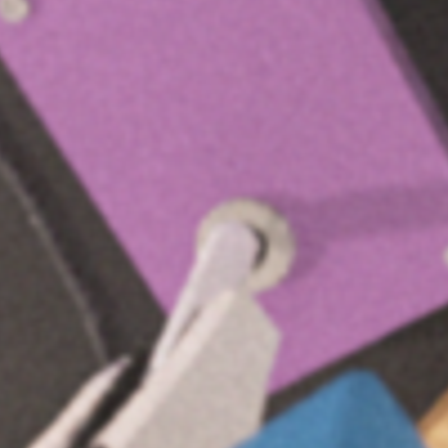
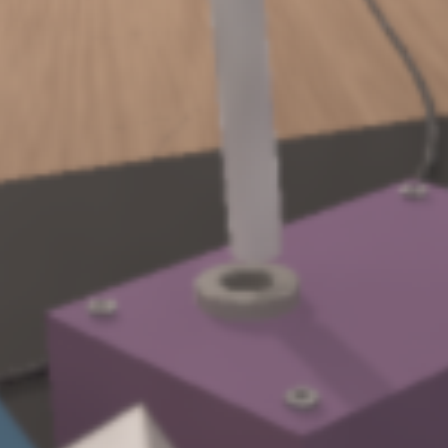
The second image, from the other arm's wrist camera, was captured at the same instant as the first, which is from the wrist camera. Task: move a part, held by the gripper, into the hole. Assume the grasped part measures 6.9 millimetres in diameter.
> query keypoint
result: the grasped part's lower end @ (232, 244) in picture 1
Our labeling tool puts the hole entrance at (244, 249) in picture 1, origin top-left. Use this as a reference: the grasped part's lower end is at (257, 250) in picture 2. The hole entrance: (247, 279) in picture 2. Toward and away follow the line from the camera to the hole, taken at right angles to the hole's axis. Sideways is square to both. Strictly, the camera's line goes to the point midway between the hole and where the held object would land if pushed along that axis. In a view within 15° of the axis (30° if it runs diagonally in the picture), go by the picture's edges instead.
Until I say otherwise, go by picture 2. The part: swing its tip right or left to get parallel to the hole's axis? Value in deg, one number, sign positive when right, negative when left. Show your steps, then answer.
Tip at (257, 250)
30 mm back along its center line: (240, 37)
If it were straight, that would be at (250, 33)
The difference has a component of 10.9 px left
At about 7.85 px/mm, that's 10.9 / 7.85 = 1.4 mm
Its rear end leans asin(1.4 / 30) = 3° that way, so its tip points right
Answer: -3
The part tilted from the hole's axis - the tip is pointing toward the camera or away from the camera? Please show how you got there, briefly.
If it were straight, the part would be seen about 68° from end-on
It's seen about 65° from end-on
Its rear end leans 68 - 65 = 3° toward the camera, so its tip points away from the camera
Answer: away
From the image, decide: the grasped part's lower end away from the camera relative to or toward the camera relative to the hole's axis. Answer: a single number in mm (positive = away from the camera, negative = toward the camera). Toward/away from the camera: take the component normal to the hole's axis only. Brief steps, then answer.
Picture 2: tip at (257, 250), hole at (247, 279)
Picture 1: tip at (232, 244), hole at (244, 249)
Let g be the gap along the axis, d the offset away from picture 2's camera, and s the offset to the right in picture 2
s ≈ 1.5 mm
In picture 2 it looks 3.9 mm out along the axis: 0.92 g + 0.39 d = 3.9
In picture 1 it looks -1.7 mm across the axis (right is positive): -0.96 d - 0.29 s = -1.7
Solving: g = 3.7 mm, d = 1.3 mm
Answer: +1.3
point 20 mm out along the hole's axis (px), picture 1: (219, 291)
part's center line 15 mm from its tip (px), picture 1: (218, 281)
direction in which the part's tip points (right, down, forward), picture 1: [-0.06, -0.35, 0.94]
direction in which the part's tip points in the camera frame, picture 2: [0.11, 0.92, 0.37]
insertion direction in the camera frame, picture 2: [0.06, 0.94, 0.33]
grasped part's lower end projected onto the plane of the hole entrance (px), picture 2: (258, 275)
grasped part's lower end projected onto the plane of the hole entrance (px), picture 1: (237, 237)
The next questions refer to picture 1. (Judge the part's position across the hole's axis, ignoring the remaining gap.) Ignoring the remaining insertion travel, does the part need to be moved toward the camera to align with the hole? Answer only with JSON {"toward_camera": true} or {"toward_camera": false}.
{"toward_camera": false}
